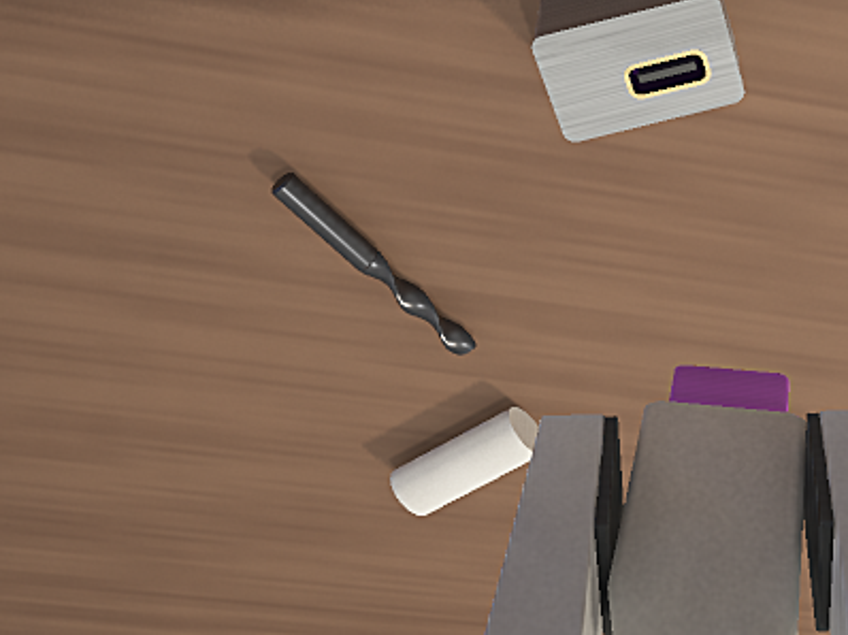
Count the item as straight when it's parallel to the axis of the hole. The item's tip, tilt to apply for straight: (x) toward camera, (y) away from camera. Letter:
y
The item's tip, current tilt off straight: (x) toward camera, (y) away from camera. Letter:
x
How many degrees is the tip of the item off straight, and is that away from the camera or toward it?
5°, toward the camera
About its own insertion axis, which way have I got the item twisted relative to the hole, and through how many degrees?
Clockwise, through 13 degrees.
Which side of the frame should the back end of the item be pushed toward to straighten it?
Right
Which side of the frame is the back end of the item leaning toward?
Left
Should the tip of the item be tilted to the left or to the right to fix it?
The tip should be tilted to the left.
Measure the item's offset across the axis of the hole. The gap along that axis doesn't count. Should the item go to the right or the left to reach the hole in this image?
The left
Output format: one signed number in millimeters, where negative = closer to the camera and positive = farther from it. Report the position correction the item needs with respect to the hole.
1.9
